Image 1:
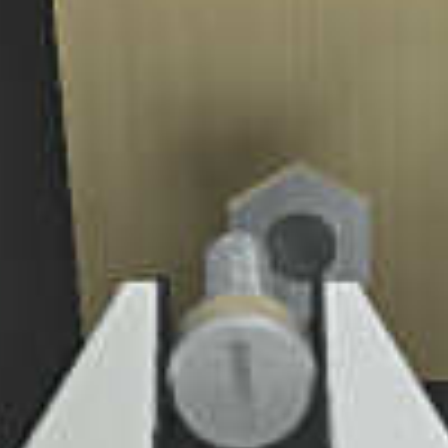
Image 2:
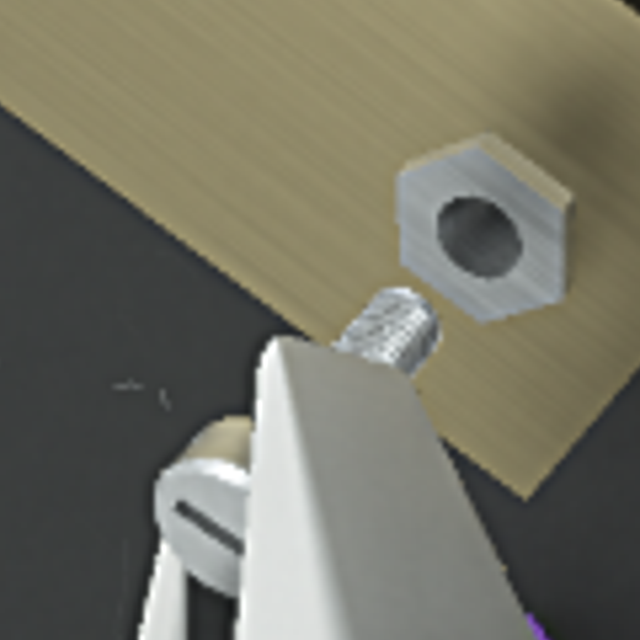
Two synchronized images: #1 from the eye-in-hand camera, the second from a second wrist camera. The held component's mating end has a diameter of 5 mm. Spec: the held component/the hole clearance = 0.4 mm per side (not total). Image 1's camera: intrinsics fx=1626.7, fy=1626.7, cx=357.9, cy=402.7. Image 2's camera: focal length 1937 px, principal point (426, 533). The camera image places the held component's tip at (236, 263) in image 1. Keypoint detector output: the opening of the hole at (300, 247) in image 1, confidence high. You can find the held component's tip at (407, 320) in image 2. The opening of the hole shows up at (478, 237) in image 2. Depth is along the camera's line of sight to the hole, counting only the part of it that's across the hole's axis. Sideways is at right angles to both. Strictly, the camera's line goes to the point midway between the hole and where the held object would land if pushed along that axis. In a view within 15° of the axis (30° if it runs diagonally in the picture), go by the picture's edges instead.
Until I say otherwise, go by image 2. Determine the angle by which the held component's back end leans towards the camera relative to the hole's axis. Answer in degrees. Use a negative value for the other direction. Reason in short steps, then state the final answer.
Tip at (407, 320)
20 mm back along its center line: (248, 510)
If it were straight, that would be at (246, 514)
The difference has a component of 4.3 px nearer to the camera
At about 11.65 px/mm, that's 4.3 / 11.65 = 0.4 mm
Its back end leans asin(0.4 / 20) = 1° that way, so its tip points further from the camera
So: 1
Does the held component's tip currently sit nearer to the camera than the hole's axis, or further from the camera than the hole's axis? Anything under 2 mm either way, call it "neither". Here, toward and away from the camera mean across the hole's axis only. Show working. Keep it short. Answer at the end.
Image 2: tip at (407, 320), hole at (478, 237)
Image 1: tip at (236, 263), hole at (300, 247)
Let g be the gap along the axis, d the offset away from image 2's camera, and s the offset to the right in image 2
s ≈ -0.2 mm
In image 2 it looks 6.7 mm out along the axis: 0.64 g + 0.77 d = 6.7
In image 1 it looks -4.9 mm across the axis (right is positive): -0.99 d - 0.14 s = -4.9
Solving: g = 4.5 mm, d = 5.0 mm
So: Further
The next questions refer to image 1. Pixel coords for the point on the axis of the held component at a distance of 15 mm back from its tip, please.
(240, 341)
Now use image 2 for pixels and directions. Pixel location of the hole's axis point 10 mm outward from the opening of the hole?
(407, 324)
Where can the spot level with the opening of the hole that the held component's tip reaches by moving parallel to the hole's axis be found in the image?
(438, 283)
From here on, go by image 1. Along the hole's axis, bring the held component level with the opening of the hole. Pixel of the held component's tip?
(236, 243)
